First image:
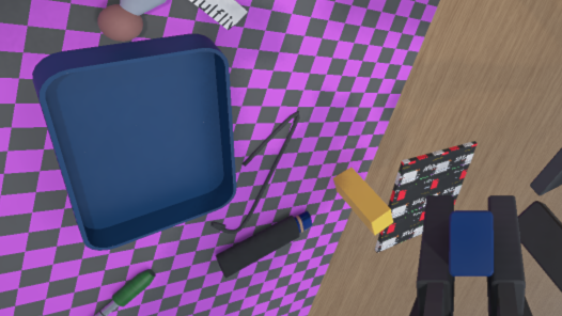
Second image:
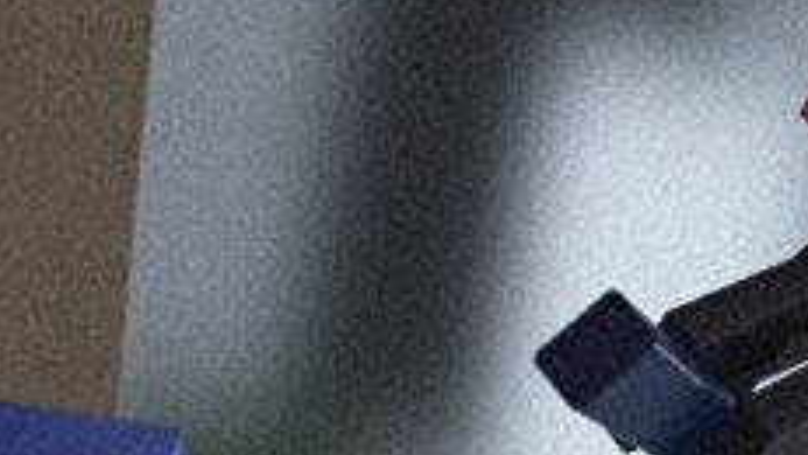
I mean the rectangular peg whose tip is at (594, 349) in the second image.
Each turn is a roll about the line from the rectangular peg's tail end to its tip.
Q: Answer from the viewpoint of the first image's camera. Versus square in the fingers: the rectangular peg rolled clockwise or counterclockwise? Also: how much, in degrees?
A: 0°

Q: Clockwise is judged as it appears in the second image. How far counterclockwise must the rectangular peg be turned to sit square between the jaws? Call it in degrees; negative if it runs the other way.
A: 0

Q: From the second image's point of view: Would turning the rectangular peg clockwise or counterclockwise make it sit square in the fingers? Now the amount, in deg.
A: 0°
